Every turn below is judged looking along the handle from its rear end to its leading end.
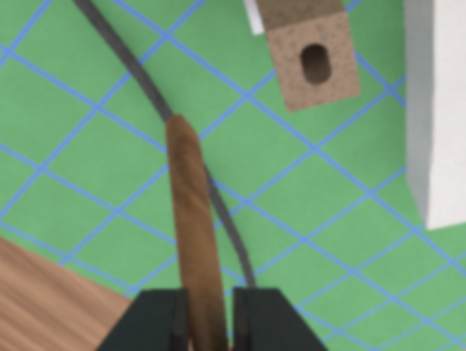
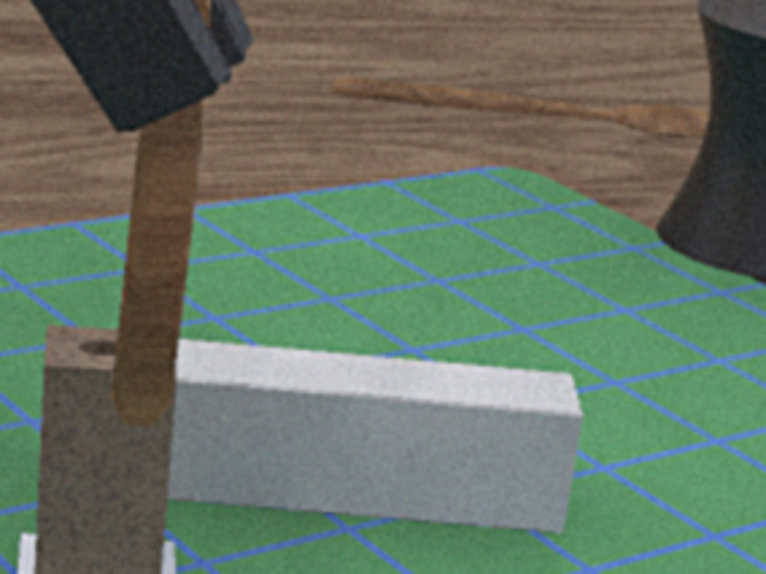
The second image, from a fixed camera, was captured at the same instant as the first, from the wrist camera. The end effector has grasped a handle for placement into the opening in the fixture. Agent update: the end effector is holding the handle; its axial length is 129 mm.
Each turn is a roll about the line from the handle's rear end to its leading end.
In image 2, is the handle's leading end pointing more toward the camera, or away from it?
away
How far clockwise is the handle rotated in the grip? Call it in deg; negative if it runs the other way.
-32
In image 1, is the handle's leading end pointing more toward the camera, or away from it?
away
